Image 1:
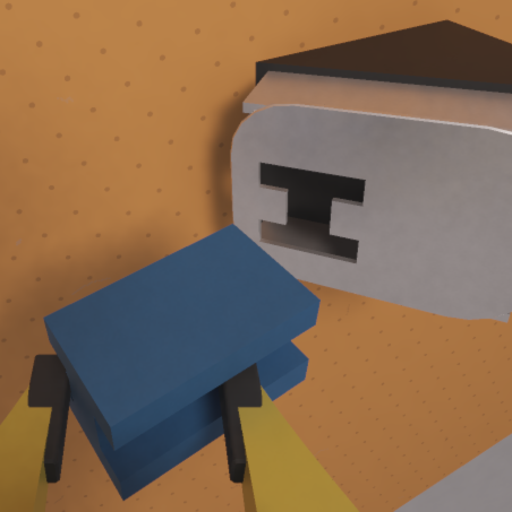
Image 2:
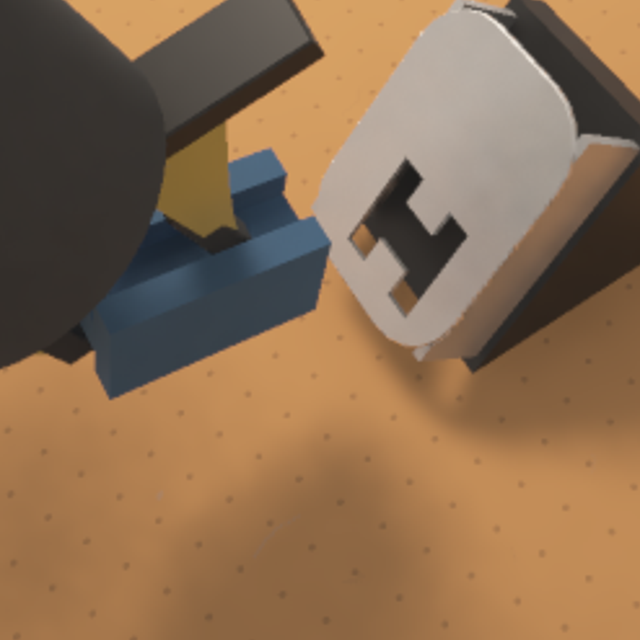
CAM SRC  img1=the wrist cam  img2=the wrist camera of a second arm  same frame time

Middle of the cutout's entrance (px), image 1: (307, 213)
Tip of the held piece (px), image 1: (268, 300)
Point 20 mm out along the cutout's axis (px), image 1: (286, 258)
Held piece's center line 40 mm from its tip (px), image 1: (116, 389)
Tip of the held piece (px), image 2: (293, 229)
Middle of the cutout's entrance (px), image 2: (405, 237)
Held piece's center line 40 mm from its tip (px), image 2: (118, 299)
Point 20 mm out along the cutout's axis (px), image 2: (347, 236)
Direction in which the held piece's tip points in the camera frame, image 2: [0.80, -0.29, 0.52]
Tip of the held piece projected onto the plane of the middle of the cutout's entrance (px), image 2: (405, 231)
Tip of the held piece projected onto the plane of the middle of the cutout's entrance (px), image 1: (311, 210)
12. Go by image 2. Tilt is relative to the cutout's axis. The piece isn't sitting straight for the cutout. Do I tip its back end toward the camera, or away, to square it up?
Toward
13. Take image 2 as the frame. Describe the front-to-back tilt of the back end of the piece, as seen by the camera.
Leaning away from the camera
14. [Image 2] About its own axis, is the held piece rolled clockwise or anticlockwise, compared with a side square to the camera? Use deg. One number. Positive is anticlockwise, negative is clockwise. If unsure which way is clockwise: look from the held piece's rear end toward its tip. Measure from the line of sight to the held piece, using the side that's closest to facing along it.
28
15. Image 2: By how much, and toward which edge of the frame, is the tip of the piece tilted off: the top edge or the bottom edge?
22° toward the top edge
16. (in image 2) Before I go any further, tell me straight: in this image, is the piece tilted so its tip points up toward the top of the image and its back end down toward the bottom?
Yes
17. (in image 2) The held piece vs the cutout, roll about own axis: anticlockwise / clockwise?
Clockwise
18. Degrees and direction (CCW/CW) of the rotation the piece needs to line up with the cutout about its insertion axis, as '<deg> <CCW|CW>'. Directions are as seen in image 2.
6 CCW
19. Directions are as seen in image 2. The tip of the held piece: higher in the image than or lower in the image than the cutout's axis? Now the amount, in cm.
Higher, 0.13 cm
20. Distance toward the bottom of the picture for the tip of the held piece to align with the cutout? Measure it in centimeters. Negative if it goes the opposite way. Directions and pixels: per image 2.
0.13
